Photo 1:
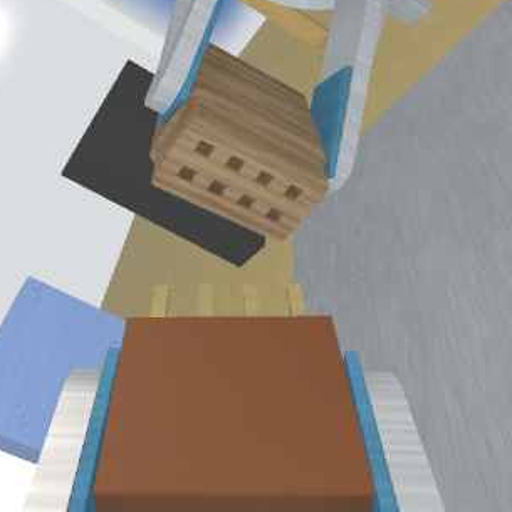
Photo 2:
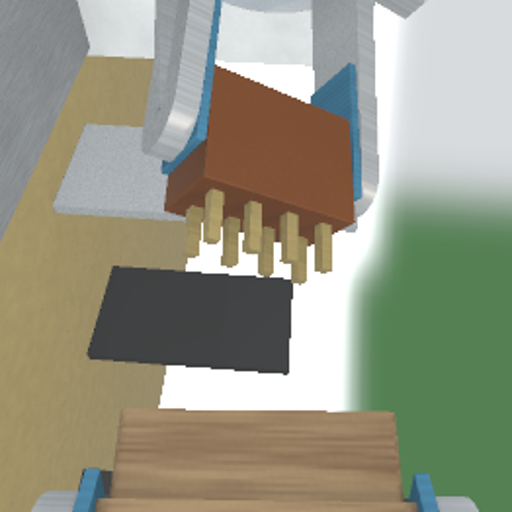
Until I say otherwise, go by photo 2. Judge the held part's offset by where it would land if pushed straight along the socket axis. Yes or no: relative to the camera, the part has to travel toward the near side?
Yes
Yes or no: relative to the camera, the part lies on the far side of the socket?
Yes
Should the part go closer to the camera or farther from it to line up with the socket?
Closer
